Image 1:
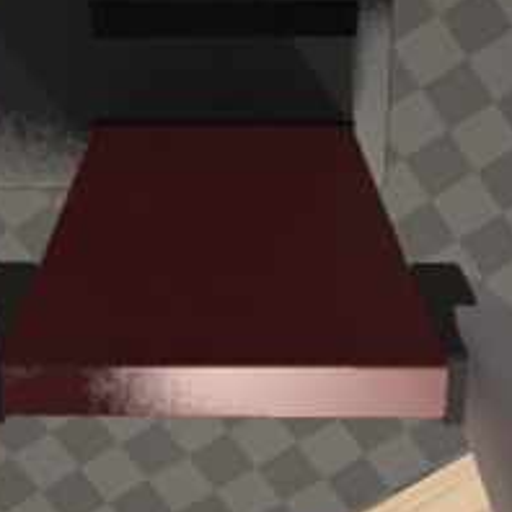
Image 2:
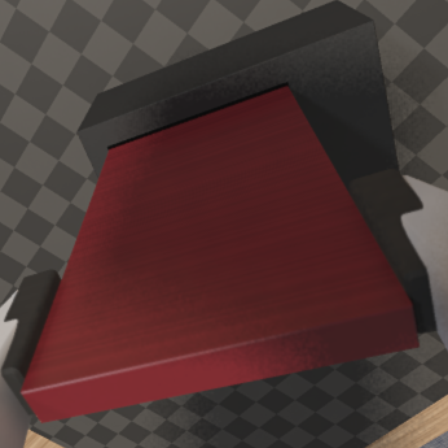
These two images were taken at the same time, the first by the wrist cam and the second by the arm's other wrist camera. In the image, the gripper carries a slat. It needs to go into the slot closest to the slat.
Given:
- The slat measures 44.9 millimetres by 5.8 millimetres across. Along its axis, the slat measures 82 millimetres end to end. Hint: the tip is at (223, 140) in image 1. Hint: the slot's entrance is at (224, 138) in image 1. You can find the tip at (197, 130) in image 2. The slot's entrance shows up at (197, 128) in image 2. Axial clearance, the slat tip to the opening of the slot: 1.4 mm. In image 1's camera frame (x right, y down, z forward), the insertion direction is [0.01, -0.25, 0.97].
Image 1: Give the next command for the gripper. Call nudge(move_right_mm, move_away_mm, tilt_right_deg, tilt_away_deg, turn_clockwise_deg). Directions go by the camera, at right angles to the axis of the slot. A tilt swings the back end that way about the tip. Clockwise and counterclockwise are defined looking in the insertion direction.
nudge(0.1, 0.0, 0, 0, 0)
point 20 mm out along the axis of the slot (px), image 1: (224, 176)
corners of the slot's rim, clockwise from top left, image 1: (93, 119), (355, 119), (354, 156), (94, 156)
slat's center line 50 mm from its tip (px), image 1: (223, 259)
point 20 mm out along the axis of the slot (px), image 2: (197, 159)
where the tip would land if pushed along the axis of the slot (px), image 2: (197, 128)
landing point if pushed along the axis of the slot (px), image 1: (223, 138)
